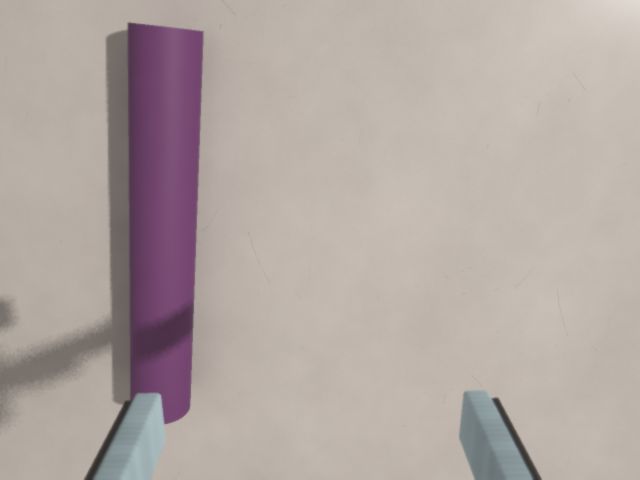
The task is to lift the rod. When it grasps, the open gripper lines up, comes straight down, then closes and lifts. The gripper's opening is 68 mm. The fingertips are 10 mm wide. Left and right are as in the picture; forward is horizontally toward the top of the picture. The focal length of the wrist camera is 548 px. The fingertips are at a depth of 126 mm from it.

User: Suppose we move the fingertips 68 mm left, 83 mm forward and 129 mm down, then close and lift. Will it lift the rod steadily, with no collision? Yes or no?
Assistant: Yes
